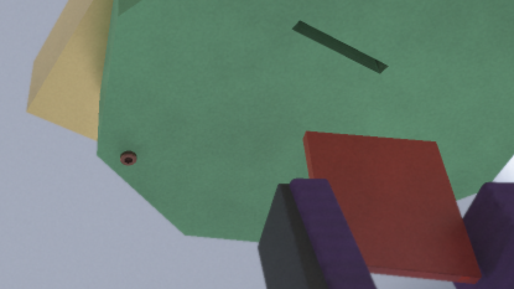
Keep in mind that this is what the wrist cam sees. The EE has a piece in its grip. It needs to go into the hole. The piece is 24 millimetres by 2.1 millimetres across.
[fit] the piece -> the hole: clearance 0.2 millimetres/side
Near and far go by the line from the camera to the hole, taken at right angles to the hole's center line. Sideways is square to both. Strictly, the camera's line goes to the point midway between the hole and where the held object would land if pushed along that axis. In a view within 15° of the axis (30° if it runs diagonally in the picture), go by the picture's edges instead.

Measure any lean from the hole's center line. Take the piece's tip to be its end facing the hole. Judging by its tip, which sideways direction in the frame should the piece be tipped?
Left

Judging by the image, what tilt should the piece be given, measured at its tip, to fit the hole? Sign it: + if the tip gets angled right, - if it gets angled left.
-2°

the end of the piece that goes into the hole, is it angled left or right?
right

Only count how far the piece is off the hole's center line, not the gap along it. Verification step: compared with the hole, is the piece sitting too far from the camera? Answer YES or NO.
YES

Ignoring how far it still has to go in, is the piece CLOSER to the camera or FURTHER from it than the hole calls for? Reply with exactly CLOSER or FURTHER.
FURTHER

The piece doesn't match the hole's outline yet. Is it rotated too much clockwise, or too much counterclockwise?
It's rotated too much counterclockwise.

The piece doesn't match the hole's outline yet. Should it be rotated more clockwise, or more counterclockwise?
It should be rotated more clockwise.
